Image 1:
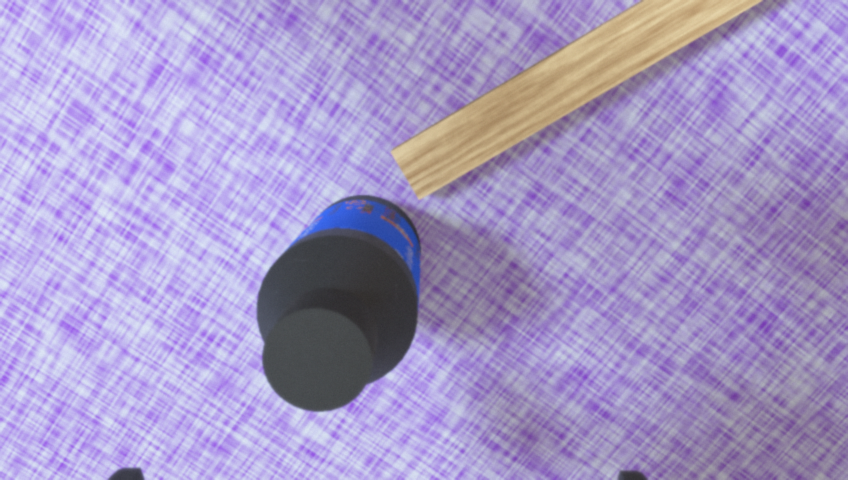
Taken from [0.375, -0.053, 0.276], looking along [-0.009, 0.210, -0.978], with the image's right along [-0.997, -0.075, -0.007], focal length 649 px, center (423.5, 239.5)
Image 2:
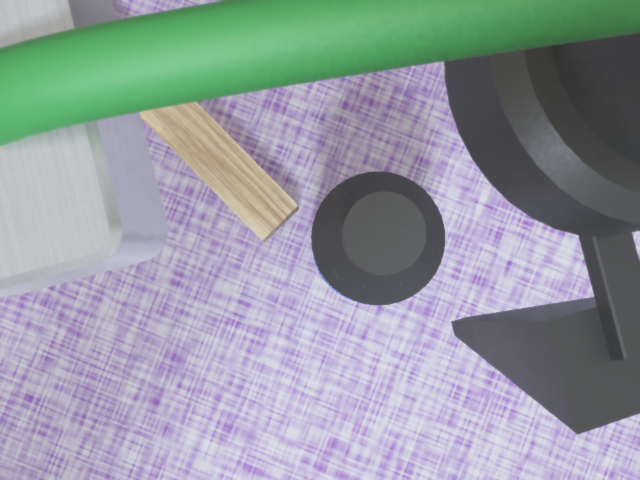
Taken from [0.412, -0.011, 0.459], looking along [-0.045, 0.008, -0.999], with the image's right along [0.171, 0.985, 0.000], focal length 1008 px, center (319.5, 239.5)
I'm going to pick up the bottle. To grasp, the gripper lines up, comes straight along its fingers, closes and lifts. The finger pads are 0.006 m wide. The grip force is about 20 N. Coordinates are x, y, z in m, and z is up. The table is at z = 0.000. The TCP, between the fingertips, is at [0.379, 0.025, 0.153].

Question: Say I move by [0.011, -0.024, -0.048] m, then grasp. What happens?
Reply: It's held firmly, and lifts cleanly.

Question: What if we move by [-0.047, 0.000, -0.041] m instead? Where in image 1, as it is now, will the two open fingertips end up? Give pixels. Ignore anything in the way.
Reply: [378, 402] and [745, 404]

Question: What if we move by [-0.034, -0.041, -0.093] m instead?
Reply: [360, 217] and [656, 218]
